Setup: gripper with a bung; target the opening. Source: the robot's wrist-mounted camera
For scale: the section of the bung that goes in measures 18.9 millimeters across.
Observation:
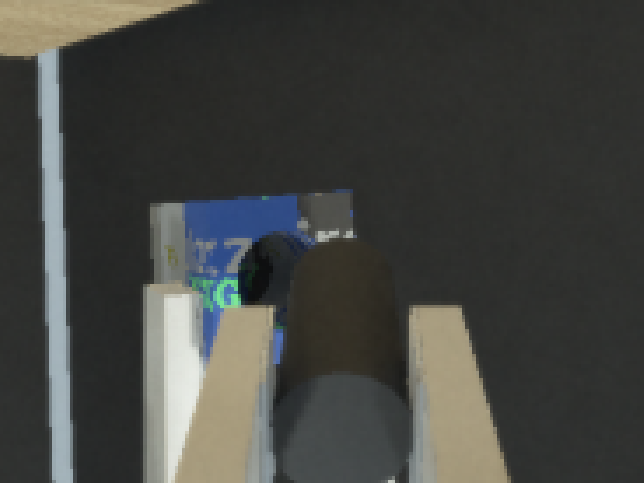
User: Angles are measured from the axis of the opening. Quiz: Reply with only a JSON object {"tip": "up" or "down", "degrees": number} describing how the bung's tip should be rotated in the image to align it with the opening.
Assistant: {"tip": "down", "degrees": 29}
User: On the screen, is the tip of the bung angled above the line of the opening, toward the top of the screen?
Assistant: Yes
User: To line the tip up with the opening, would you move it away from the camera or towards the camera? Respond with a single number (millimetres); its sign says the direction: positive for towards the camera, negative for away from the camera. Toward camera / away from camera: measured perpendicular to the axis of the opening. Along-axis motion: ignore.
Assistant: 3.9
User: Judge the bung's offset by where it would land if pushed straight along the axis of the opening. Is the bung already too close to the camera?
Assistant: No
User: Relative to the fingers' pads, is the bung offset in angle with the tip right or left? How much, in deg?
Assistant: 0°
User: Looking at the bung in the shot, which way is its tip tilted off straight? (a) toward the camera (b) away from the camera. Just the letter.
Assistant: b
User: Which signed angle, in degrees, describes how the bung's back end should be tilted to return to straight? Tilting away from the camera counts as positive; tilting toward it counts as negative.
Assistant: +15°
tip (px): (342, 283)
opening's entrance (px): (285, 279)
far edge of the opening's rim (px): (331, 288)
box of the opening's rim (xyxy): [237, 230, 332, 330]
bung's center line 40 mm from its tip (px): (342, 425)
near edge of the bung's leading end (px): (294, 268)
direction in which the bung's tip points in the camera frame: [-0.01, -0.32, 0.95]
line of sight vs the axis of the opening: 17°
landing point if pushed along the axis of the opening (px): (305, 277)
